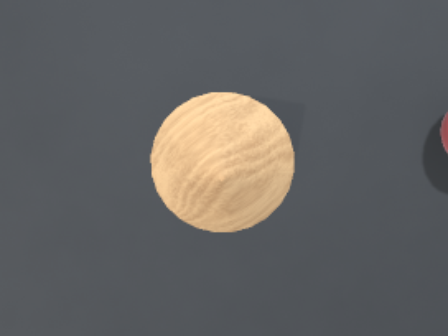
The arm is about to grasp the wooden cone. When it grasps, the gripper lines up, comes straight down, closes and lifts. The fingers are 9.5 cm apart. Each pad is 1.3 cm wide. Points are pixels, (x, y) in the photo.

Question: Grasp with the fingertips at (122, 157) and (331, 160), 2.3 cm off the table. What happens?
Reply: It slips out of the fingers as they lift.
